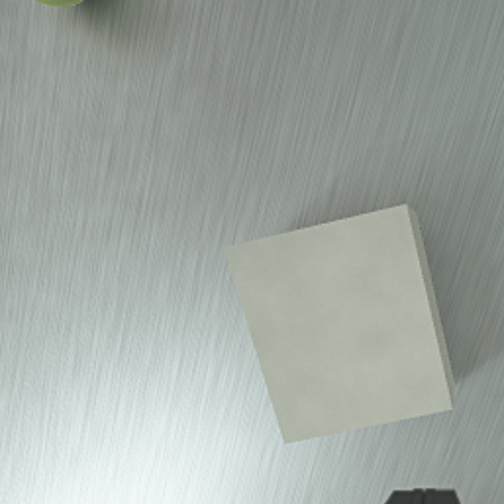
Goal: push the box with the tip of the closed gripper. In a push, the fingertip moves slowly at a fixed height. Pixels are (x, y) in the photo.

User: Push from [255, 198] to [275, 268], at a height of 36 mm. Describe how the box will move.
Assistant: It slides, and turns counterclockwise by about 10° (seen from above).
